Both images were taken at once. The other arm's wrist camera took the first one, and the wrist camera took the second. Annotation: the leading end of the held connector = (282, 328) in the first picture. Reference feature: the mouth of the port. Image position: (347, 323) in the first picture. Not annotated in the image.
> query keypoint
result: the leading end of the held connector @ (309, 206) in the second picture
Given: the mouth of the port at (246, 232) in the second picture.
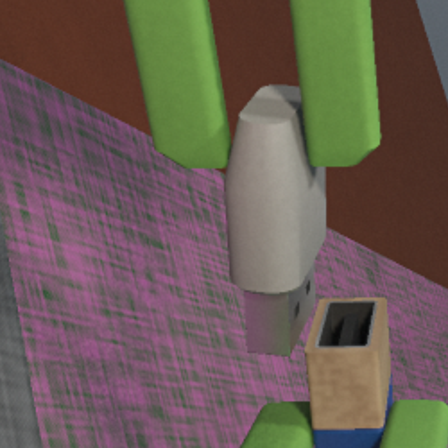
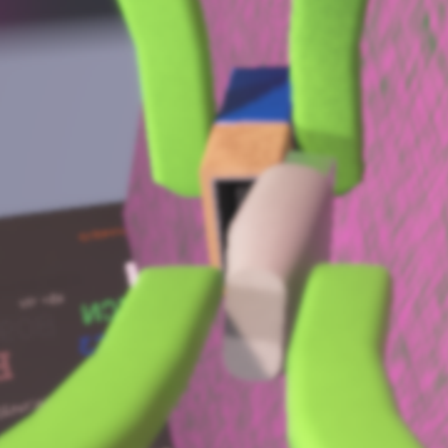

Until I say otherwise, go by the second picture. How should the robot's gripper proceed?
Swing the held connector's tail end 6° to the right and 5° away from the viewer, pivoting on its tip. Roll it 7° anticlockwise, as seen from its tail end. Shift the held connector 5.5 mm to the left and 5.1 mm away from the viewer. Then guide it straight in.
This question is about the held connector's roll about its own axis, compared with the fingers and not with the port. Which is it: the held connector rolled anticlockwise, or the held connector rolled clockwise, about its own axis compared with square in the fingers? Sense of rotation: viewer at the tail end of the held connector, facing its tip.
Clockwise
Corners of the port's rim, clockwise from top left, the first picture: (329, 302), (374, 301), (366, 346), (317, 347)
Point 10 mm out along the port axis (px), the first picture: (340, 239)
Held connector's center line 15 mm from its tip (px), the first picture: (278, 203)
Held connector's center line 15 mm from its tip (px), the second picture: (278, 271)
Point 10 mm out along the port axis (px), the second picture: (233, 286)
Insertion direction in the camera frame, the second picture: [-0.01, -0.51, 0.86]
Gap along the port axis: 1.2 mm
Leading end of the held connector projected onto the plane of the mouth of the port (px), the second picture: (310, 200)
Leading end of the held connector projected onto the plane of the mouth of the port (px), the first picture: (283, 338)
